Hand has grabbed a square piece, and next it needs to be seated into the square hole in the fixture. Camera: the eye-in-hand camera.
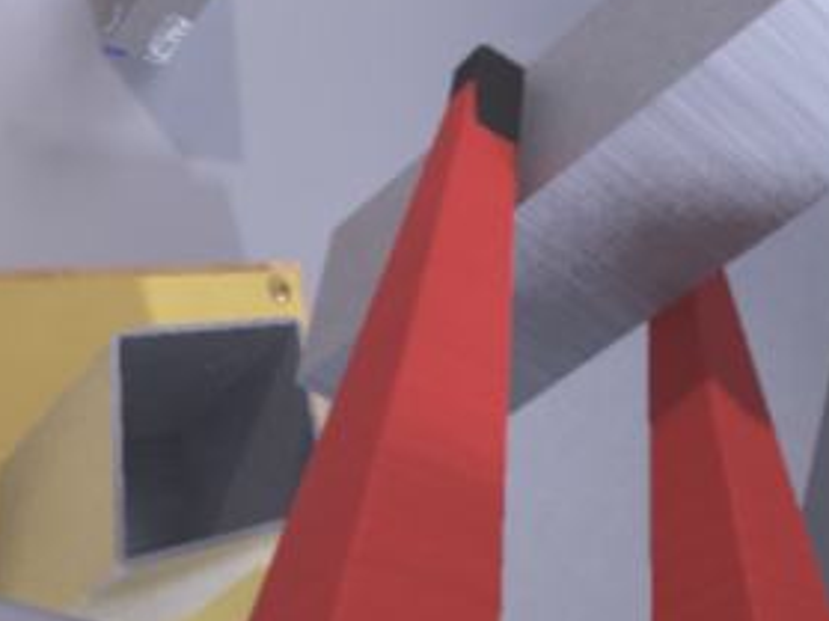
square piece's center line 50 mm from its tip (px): (613, 163)

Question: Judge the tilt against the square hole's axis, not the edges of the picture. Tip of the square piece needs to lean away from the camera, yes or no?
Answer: Yes
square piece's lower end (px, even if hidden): (381, 343)
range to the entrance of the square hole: 16.9 cm
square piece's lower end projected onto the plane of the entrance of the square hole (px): (289, 421)
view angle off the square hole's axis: 31°
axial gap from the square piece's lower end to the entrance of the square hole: 29.4 mm
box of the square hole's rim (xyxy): [118, 322, 326, 559]
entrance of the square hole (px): (223, 423)

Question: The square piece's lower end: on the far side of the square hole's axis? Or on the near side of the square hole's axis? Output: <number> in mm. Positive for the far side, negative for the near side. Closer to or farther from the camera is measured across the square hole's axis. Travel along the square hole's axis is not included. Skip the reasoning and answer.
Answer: 9.2

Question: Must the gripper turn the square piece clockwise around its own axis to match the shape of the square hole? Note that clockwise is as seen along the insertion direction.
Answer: no
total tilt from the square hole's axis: 9°
